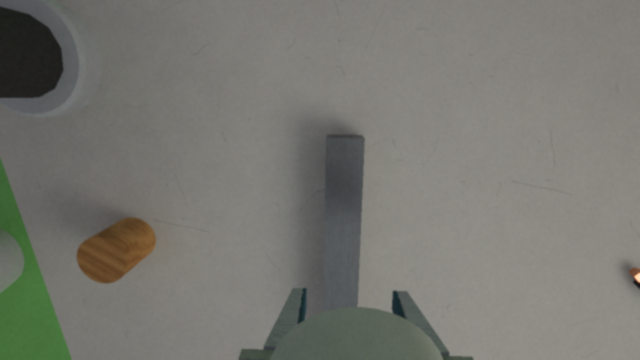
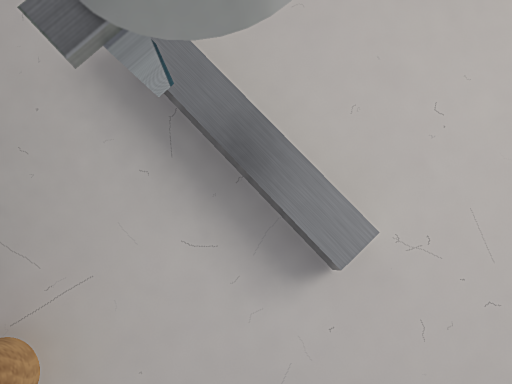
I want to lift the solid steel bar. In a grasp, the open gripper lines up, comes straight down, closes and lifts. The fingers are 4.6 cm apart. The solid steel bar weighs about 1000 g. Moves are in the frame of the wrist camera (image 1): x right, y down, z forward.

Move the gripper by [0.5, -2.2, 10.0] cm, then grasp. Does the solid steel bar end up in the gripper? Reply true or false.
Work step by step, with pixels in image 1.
Open fingertips: [317, 229] and [372, 230]
Their height above the table: 0.8 cm
Way in: clear.
The fingers overlap it by 1.8 cm from their tips.
Width at the pads: 2.8 cm
Once gripped, the pads press on it head-on.
Weight: about 1000 g
Center of mass: [341, 243], 1.1 cm horizontally from the middle of where it's gripped
The pads can hold that.
Answer: true

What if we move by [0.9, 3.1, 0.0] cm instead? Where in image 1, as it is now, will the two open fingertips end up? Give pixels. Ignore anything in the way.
[323, 354] and [409, 357]

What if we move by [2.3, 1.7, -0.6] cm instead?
[350, 333] and [438, 336]
